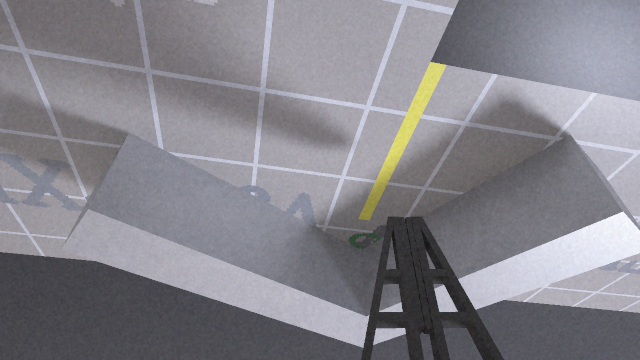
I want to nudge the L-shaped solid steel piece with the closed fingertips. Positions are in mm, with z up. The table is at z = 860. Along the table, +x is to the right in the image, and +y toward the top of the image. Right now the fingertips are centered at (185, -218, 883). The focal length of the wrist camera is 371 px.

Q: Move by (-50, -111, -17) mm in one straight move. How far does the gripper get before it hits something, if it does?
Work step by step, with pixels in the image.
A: Path of the gripper's tip: (403, 220) to (276, 312)
Height above the table: 23 mm to 6 mm
After 40 mm, a finger hits the L-shaped solid steel piece at (322, 299).
Answer: About 40 mm

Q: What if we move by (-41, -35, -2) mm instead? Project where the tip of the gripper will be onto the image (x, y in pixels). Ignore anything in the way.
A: (281, 269)
